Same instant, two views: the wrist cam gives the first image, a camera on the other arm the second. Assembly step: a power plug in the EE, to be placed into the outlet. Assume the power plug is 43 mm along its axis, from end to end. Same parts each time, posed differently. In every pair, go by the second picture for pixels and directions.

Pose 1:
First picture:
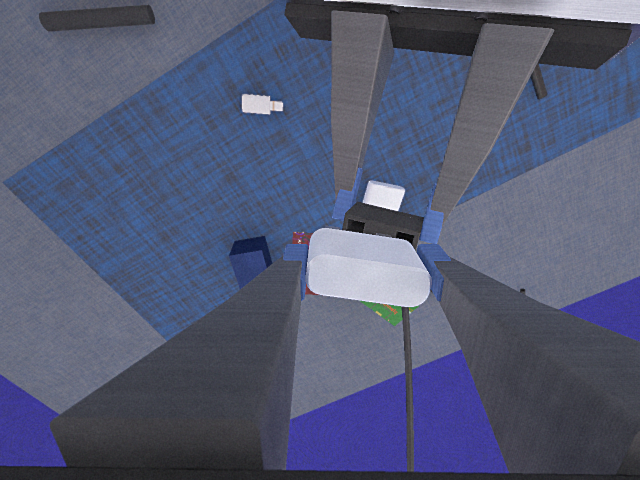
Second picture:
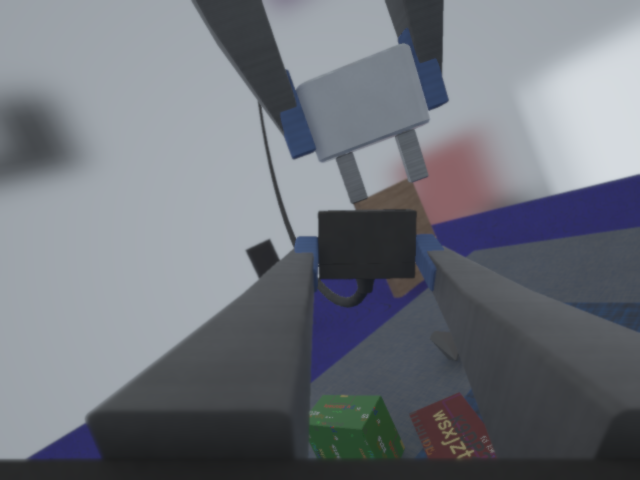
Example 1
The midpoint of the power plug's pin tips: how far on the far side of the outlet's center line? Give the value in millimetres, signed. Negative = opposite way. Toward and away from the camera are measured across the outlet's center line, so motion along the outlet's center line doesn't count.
1.9
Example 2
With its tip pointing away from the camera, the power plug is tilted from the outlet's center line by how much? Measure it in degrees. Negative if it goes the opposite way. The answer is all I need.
4
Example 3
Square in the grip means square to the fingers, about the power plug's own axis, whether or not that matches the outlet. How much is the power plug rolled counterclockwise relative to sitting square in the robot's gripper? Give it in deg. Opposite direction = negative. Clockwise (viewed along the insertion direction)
-9
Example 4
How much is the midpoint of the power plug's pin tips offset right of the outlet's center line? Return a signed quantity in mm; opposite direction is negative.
8.2
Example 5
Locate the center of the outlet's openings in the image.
(365, 210)
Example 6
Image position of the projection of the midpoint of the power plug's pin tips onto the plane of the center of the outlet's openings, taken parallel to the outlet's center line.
(388, 209)
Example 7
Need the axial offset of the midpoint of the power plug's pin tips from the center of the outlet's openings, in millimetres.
6.7

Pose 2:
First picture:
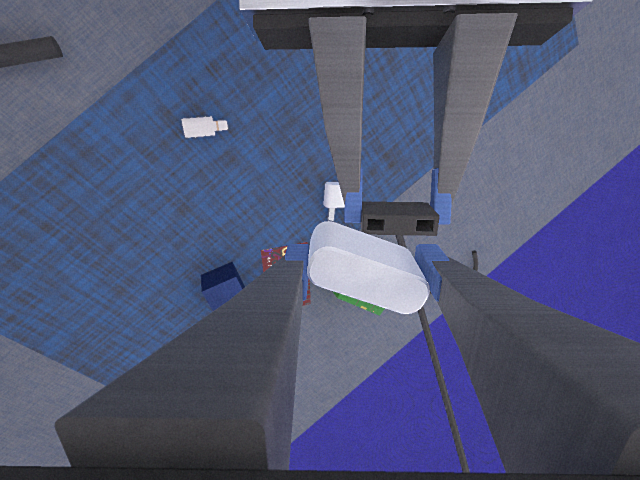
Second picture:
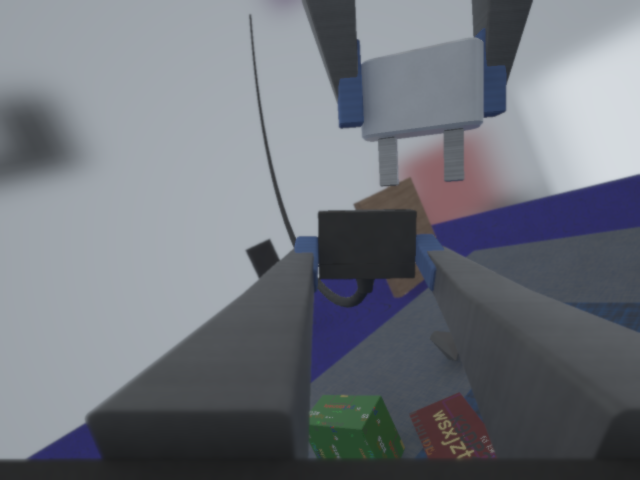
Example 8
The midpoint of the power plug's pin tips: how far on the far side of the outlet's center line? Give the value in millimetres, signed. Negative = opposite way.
5.0
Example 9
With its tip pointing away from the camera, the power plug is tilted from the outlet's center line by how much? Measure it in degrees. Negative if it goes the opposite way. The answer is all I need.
0
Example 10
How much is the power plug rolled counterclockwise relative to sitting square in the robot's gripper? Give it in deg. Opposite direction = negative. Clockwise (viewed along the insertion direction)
-20
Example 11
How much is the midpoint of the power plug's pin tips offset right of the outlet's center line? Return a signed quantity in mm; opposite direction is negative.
19.0
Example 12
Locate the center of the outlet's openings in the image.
(365, 210)
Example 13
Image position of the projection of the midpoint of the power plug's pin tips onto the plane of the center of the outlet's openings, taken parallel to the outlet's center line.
(419, 209)
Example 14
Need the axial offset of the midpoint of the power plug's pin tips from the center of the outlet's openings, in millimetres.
8.9

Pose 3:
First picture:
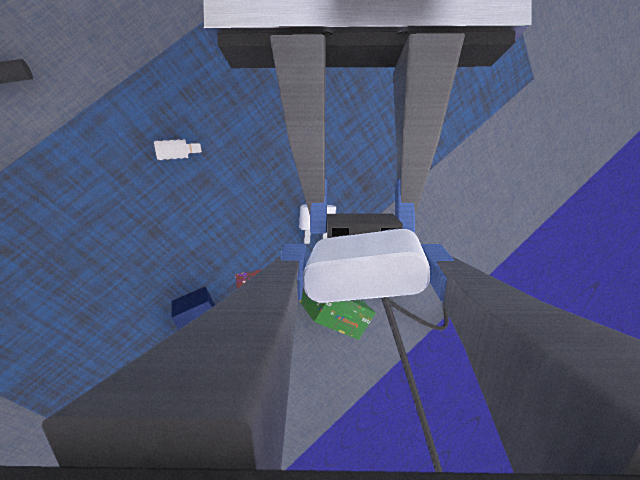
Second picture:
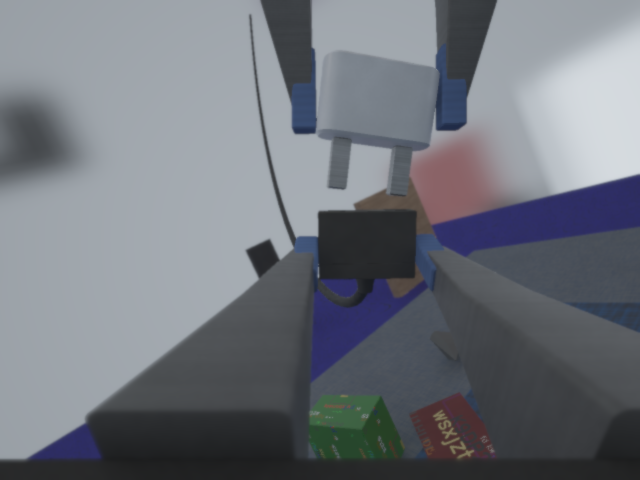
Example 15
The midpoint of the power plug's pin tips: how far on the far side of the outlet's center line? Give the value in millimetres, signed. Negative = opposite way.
-0.4
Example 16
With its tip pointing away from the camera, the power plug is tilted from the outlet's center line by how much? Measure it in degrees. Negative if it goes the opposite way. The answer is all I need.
-4
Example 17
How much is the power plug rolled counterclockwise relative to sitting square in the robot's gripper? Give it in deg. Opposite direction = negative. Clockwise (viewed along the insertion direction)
10
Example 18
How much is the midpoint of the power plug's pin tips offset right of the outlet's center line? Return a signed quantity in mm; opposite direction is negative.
0.4
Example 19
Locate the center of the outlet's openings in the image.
(365, 210)
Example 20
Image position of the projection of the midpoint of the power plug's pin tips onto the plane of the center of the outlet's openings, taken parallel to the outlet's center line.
(366, 210)
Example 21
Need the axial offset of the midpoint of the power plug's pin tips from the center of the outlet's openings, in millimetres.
6.3

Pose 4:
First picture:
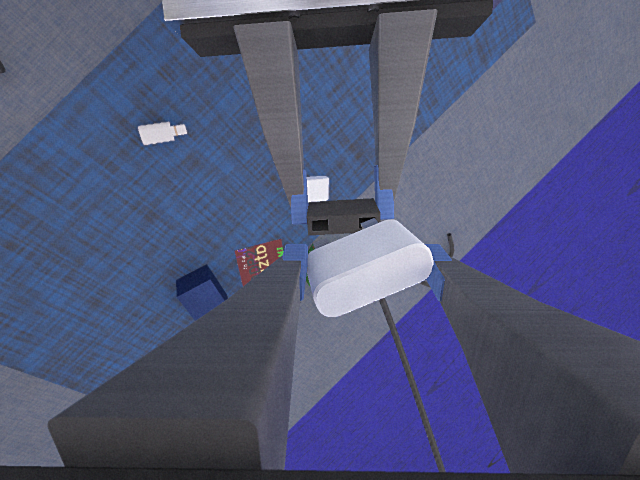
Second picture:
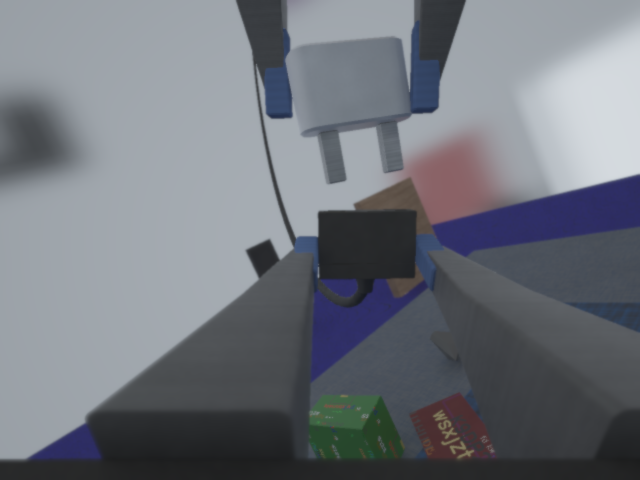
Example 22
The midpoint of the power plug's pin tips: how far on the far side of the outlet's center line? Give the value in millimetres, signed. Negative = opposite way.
0.1
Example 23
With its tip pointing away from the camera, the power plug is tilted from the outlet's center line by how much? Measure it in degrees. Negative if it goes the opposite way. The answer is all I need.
2
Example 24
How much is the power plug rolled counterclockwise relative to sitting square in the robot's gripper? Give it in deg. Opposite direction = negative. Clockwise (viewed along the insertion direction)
21
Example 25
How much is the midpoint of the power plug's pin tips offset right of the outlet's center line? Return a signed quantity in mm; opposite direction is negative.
0.1
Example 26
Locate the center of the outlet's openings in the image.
(365, 210)
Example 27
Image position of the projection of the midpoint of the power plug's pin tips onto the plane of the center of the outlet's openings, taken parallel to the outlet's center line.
(365, 210)
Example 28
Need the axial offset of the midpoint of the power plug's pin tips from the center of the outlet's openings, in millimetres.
11.7
